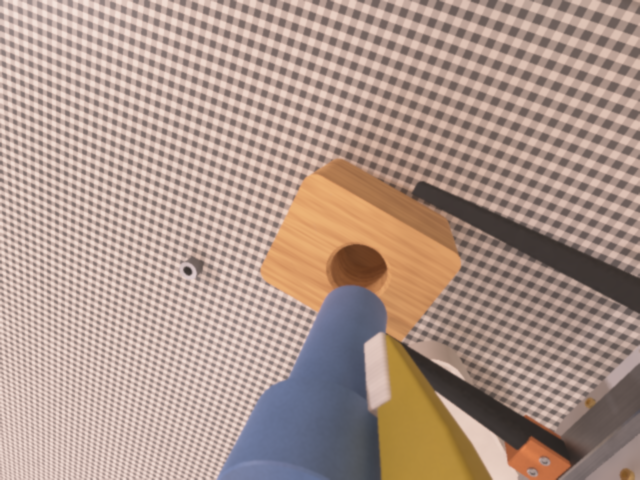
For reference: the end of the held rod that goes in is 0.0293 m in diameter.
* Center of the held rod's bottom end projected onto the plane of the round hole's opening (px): x=363, y=282
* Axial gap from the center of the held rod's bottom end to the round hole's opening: 2.99 cm
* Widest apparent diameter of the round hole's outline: 58 px
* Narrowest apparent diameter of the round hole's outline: 51 px
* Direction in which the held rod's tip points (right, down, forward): [0.24, -0.34, 0.91]

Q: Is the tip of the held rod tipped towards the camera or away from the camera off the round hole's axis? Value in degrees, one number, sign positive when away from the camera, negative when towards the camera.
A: 0
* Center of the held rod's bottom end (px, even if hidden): x=354, y=312
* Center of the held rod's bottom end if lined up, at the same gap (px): x=348, y=301

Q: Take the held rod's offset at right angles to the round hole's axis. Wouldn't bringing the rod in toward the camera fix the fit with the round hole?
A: Yes
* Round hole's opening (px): x=357, y=272
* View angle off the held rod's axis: 33°
